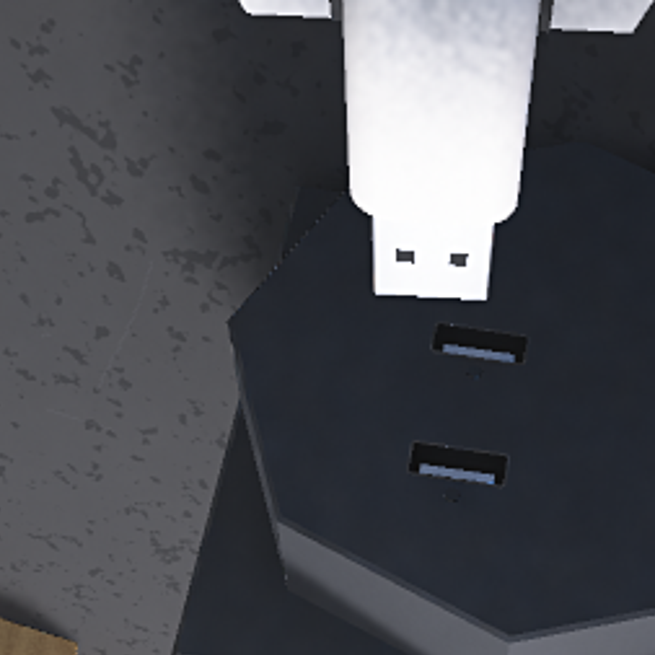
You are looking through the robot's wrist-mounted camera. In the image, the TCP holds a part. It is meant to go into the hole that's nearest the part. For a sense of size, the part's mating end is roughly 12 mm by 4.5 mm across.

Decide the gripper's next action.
Tilt the part's tail end 7 degrees away from the camera, pivoting on its tip. Roll it 8 degrees clockwise, as seen from its tail end. Move the part 4 mm right and 4 mm away from the camera. Then push it straight in.
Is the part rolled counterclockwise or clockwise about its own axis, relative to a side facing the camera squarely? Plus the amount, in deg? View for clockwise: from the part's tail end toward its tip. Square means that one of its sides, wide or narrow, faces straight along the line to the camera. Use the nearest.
1 degree counterclockwise
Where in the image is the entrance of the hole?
(458, 464)
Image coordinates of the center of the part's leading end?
(430, 280)
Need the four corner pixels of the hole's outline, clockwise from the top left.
(413, 442), (507, 456), (502, 485), (408, 471)
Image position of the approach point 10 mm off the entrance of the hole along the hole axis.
(460, 407)
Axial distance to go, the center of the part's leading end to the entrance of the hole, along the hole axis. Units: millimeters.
32 mm
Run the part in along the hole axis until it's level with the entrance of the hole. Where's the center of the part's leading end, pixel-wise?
(429, 486)
